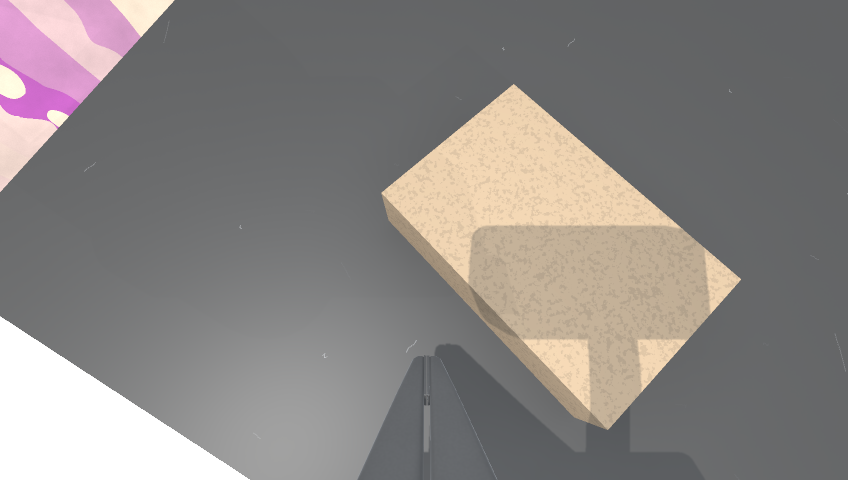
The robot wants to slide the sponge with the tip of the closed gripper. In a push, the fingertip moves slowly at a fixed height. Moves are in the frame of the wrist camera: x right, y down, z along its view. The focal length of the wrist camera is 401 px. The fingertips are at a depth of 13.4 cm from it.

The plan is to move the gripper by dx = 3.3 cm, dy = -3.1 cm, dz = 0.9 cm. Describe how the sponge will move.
It slides along with almost no turn.

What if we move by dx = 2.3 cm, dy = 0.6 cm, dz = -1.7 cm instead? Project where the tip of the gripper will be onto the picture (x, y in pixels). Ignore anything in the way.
(506, 397)

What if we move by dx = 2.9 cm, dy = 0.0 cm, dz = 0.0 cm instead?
(514, 360)
